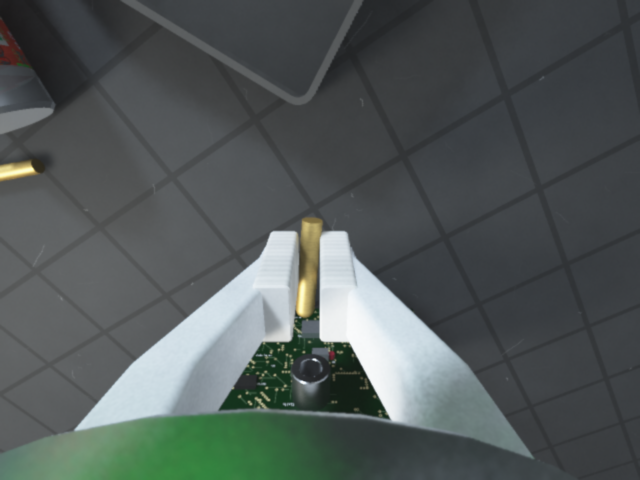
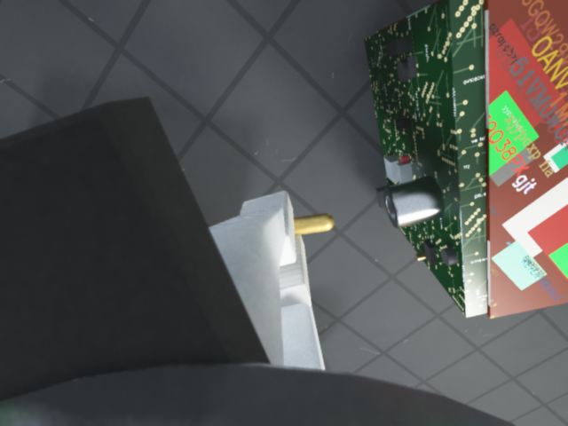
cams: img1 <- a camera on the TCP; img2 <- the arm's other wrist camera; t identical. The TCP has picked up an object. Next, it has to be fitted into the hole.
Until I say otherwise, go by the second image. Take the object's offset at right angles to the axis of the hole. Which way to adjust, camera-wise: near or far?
Near.

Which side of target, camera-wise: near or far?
Far.

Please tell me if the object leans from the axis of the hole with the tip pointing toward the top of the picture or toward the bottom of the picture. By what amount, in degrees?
Down, 6°

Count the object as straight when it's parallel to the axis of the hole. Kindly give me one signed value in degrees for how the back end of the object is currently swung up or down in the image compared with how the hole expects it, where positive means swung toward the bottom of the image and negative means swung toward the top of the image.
-6°

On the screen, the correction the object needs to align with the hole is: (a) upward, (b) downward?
(b) downward

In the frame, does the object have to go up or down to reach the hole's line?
It has to go down in the frame.
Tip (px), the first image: [304, 315]
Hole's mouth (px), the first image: [310, 367]
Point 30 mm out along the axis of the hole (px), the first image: [309, 308]
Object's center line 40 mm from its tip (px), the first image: [312, 222]
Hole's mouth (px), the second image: [390, 208]
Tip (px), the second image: [334, 220]
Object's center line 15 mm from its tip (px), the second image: [298, 225]
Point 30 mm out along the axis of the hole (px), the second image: [314, 228]
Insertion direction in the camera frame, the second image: [0.96, -0.26, -0.12]
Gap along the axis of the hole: 21.6 mm
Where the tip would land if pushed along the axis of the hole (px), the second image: [385, 207]
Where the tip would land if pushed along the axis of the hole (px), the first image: [305, 356]
